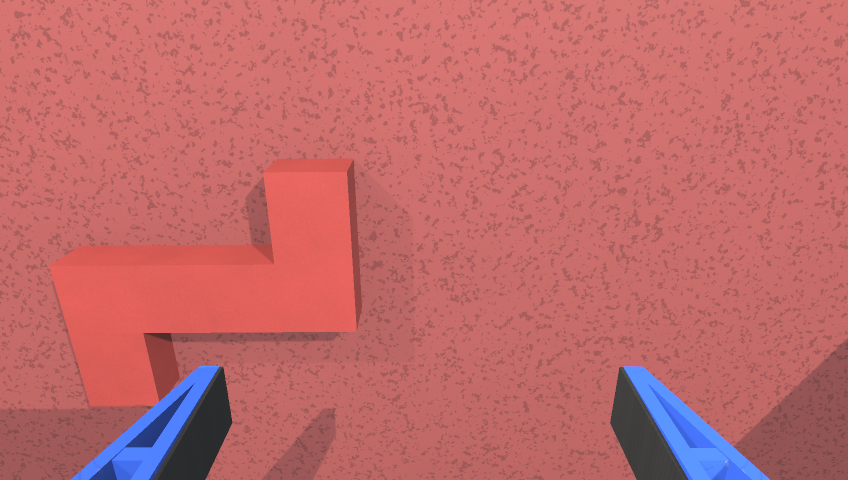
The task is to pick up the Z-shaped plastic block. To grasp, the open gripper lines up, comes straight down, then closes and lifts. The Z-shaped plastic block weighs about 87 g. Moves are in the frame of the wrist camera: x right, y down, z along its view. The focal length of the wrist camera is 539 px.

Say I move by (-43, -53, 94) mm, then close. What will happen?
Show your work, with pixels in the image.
Open fingertips: (204, 172) and (402, 173)
Their height above the table: 9 mm
Way in: clear.
The fingers overlap it by 10 mm from their tips.
Width at the pads: 28 mm
Once gripped, the pads press on it head-on.
Weight: about 87 g
Center of mass: (216, 288), 62 mm horizontally from the middle of where it's gripped
The pads can hold that.
Answer: It's held firmly, and lifts cleanly.
